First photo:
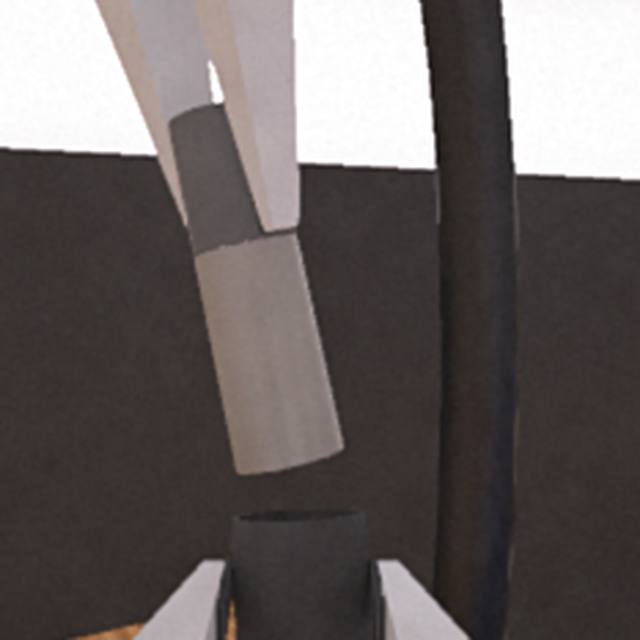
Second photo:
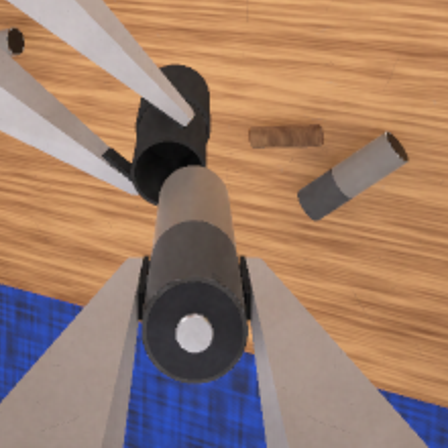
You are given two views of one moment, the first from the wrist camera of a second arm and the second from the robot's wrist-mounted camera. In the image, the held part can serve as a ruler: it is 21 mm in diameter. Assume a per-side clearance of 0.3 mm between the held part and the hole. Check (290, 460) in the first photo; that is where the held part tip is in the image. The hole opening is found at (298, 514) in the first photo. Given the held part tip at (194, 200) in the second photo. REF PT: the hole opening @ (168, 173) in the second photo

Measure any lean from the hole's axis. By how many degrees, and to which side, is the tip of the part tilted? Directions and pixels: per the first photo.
10.2° to the right
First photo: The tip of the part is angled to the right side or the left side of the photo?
It is angled to the right side.
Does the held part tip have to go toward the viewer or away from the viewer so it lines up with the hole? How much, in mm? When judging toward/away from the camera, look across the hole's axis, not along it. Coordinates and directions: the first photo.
9 mm toward
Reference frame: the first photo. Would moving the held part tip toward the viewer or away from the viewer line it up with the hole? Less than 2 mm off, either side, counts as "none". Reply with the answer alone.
Toward
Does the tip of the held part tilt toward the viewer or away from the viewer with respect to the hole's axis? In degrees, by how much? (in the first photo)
5.7° away
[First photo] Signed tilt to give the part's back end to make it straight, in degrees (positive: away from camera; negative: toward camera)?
+5.7°
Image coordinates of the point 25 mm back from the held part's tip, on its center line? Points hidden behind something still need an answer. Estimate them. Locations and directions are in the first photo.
(263, 331)
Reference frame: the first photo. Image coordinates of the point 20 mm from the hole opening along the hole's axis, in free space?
(293, 399)
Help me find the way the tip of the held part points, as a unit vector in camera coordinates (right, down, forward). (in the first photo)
[0.22, 0.96, -0.18]
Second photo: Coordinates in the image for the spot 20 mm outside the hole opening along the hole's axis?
(165, 210)
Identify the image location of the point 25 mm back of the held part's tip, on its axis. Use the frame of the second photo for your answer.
(194, 235)
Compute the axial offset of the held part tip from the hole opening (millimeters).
9
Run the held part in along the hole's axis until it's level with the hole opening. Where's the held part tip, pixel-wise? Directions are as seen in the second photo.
(194, 184)
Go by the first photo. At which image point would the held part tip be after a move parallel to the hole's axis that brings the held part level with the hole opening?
(292, 510)
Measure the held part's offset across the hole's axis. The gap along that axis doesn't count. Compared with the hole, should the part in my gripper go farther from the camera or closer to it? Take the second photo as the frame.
It should go closer to the camera.
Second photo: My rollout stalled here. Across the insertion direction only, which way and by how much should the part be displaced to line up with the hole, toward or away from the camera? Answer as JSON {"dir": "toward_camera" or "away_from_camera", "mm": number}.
{"dir": "toward_camera", "mm": 3}
